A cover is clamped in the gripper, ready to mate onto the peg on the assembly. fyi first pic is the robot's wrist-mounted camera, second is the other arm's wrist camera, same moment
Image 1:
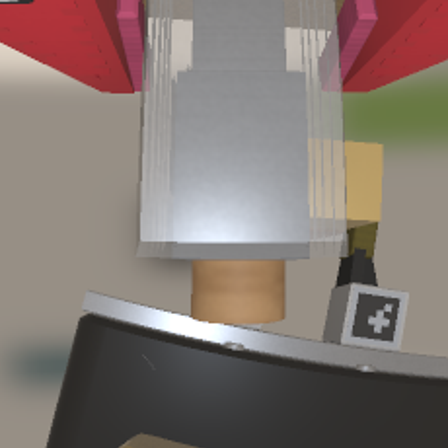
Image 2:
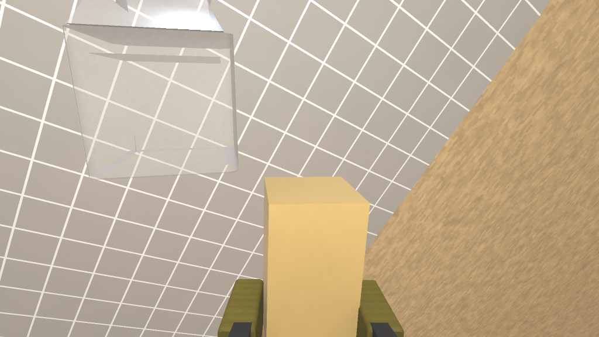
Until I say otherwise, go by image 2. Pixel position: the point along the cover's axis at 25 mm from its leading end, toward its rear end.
x=163, y=29
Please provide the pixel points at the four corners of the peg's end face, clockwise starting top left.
x=264, y=176, x=341, y=176, x=370, y=203, x=268, y=204
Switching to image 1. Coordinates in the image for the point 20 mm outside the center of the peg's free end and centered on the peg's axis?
x=368, y=165
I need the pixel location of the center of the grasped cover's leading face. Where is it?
x=232, y=153
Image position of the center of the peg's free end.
x=344, y=179
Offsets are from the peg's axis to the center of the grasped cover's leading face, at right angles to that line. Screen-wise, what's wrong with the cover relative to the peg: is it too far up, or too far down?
It's too far up on the screen.
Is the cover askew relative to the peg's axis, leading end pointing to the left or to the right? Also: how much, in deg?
right, 2.1 deg
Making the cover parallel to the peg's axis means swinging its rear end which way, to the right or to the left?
right
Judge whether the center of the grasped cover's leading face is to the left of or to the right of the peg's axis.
left
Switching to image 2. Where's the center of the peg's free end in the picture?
x=311, y=188
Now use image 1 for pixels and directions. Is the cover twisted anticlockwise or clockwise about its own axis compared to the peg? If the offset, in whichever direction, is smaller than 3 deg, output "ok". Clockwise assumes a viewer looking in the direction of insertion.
anticlockwise
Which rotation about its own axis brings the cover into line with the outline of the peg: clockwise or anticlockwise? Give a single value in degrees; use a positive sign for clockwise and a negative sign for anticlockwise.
4.9
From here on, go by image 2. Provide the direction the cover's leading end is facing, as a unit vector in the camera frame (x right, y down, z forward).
[-0.01, 0.96, 0.27]
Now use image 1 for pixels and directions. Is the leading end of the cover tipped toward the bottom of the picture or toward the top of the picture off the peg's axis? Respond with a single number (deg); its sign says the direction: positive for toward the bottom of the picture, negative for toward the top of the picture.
-1.6
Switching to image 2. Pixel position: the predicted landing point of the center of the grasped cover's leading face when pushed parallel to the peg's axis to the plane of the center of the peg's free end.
x=177, y=185
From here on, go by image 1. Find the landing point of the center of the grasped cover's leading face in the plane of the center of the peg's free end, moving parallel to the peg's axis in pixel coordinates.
x=231, y=157
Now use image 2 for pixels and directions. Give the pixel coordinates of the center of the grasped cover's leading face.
x=176, y=159
